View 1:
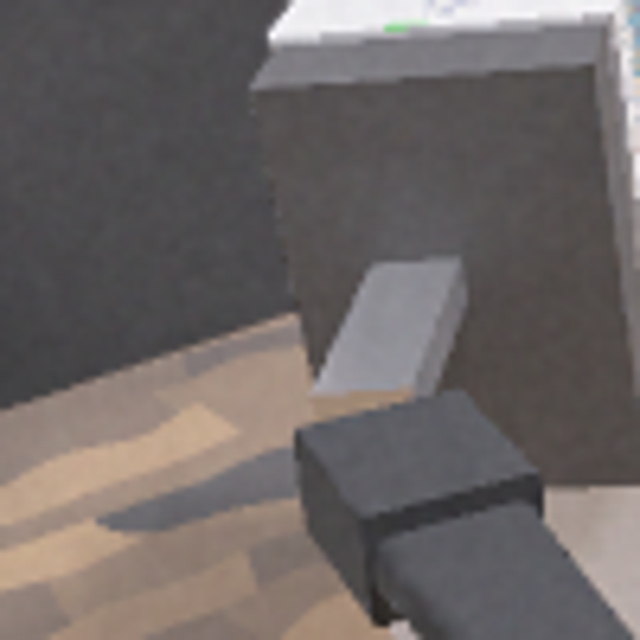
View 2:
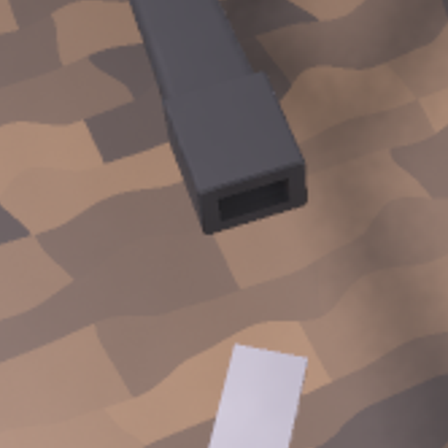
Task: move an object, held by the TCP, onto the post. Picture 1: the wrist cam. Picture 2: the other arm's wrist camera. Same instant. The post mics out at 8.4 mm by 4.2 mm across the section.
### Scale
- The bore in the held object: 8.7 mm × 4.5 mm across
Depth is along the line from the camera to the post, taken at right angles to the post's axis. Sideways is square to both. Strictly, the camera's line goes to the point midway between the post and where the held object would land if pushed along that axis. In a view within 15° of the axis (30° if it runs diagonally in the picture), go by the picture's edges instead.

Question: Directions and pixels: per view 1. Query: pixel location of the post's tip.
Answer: [365, 413]
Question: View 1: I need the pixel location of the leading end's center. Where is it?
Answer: [383, 459]
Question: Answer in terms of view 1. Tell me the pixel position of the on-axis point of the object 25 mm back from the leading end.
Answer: [516, 622]
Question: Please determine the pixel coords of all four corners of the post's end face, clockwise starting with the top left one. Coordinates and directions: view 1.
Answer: [310, 394], [411, 387], [419, 433], [319, 439]
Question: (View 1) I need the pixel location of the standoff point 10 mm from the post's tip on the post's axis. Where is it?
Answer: [340, 472]
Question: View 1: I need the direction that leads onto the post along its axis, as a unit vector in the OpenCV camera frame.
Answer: [0.00, -0.50, 0.87]
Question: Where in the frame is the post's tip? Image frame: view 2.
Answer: [270, 359]
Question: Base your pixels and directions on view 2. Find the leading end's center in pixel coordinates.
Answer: [254, 200]
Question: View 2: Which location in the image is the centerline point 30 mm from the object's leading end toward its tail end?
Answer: [181, 21]
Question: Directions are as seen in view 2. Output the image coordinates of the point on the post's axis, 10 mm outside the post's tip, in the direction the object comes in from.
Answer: [288, 285]
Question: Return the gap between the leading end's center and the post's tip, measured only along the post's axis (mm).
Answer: 17.7 mm
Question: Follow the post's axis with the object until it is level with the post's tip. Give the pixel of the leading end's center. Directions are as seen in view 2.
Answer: [221, 329]
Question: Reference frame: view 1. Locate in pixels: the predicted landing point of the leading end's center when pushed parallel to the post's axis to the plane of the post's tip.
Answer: [423, 355]
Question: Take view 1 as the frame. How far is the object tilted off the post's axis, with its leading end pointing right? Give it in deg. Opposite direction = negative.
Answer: -28
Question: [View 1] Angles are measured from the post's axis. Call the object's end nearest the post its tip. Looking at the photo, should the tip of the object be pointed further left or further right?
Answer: It should be pointed further right.
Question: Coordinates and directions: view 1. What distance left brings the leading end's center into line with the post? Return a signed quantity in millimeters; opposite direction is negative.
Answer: 2.6
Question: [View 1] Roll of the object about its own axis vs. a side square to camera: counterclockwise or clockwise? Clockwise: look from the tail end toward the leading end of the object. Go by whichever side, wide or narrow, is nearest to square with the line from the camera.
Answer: Clockwise
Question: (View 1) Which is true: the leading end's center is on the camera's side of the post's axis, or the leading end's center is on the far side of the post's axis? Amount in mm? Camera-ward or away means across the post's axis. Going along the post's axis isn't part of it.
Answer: Camera's side, 7.1 mm
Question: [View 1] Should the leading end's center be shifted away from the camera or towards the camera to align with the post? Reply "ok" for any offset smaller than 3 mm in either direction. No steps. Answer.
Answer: Away
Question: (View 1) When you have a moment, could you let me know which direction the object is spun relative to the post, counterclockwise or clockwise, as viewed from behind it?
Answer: Clockwise
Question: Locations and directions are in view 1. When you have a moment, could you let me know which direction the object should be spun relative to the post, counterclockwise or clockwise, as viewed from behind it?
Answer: Counterclockwise
